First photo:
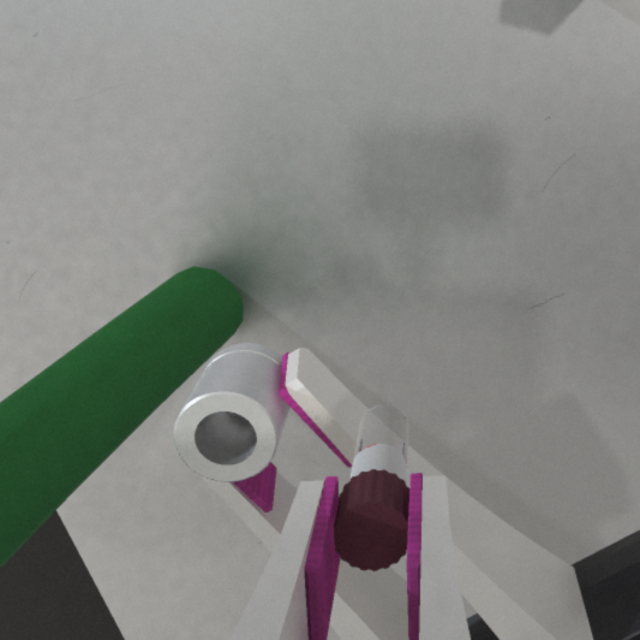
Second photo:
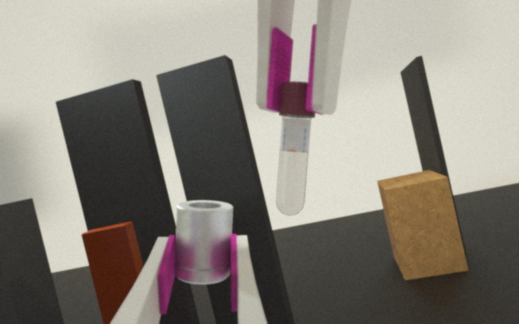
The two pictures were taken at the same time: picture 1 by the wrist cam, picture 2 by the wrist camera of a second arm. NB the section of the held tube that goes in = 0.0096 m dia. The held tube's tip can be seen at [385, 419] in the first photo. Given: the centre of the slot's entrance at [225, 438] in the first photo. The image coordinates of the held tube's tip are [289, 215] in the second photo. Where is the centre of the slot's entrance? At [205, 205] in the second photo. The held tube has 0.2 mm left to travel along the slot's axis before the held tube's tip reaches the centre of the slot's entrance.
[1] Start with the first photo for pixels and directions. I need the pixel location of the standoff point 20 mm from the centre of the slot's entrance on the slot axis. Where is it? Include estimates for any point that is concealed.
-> [201, 493]
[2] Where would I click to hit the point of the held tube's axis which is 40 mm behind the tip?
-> [373, 524]
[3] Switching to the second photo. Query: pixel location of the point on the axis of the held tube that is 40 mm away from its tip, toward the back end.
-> [298, 95]
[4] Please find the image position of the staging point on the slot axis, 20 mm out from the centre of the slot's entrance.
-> [207, 150]
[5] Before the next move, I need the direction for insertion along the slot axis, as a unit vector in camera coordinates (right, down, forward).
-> [-0.05, 1.00, 0.08]
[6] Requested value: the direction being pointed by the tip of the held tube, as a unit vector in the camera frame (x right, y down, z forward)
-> [-0.08, 1.00, 0.03]
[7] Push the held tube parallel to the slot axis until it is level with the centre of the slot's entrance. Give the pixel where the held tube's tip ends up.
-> [289, 215]
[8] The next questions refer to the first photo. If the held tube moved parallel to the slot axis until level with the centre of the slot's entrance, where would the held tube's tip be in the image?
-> [385, 418]
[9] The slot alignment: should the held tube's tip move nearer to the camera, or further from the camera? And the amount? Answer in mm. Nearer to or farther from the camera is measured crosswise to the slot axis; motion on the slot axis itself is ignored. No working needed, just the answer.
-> further, 12.2 mm
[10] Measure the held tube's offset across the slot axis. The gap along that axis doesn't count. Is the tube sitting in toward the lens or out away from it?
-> in
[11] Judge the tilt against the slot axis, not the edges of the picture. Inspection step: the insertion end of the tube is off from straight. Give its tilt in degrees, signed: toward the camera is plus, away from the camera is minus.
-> -3.2°
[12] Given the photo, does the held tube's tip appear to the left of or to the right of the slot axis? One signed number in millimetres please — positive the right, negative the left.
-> 29.1
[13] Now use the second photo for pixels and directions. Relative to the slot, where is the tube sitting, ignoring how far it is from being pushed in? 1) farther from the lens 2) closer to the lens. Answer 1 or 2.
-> 2
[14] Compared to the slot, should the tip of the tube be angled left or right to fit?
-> Right.
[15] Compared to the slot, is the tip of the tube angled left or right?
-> Left.
